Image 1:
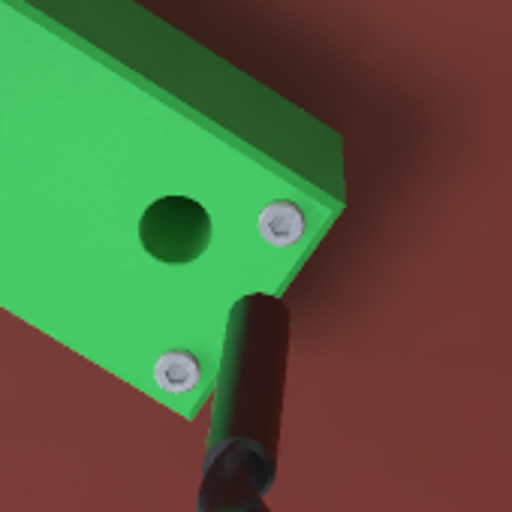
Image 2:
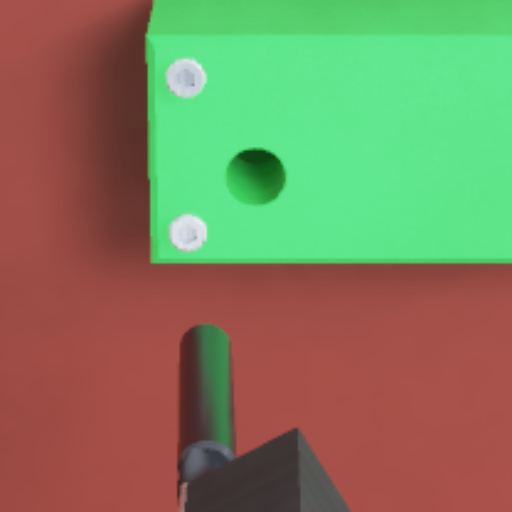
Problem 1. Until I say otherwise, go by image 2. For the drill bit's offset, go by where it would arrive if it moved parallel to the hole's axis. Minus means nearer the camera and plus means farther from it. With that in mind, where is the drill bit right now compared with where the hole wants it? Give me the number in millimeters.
+9.8 mm
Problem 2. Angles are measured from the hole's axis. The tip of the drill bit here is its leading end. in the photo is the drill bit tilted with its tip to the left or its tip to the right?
left
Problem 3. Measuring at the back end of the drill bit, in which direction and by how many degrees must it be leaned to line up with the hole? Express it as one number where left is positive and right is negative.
+2°
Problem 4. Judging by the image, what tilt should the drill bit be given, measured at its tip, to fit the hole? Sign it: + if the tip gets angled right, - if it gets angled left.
2°
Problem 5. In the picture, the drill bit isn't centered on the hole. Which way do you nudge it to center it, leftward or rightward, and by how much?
Rightward, 5.8 mm
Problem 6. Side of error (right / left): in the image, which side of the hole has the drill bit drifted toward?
Left
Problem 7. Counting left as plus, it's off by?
5.8 mm
